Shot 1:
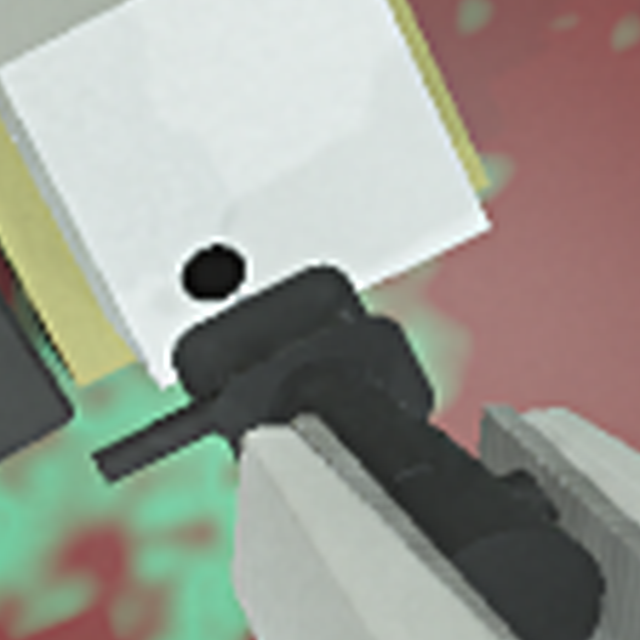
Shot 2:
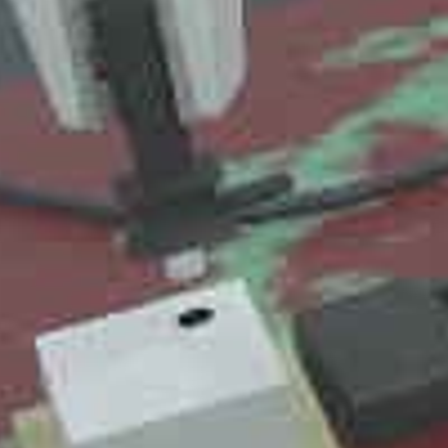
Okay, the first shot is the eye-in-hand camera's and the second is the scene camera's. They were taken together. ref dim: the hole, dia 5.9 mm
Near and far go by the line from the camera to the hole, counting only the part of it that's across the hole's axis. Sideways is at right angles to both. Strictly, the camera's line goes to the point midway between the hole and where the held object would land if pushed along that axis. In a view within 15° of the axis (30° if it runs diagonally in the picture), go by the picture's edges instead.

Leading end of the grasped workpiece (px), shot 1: (246, 320)
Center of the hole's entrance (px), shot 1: (213, 274)
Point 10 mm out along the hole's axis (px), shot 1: (258, 322)
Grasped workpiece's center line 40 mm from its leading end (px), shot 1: (468, 561)
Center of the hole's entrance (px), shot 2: (195, 317)
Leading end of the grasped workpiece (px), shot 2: (187, 272)
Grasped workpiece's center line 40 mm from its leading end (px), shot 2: (137, 35)
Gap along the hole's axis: 7.2 mm
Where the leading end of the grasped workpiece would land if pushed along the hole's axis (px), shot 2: (196, 313)
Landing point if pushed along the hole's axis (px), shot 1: (214, 285)
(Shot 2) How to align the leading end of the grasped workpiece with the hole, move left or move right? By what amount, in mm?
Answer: Left, 0.3 mm
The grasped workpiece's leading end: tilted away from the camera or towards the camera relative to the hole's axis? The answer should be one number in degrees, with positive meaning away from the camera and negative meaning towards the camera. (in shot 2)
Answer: 0
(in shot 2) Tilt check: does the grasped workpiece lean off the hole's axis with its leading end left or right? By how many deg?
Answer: 0°
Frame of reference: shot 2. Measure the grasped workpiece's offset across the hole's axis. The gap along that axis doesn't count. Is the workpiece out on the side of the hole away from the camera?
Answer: Yes
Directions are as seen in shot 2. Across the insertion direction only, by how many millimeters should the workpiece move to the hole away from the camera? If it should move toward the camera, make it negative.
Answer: -1.2 mm
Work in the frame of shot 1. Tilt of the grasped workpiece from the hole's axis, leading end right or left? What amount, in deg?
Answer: 0°
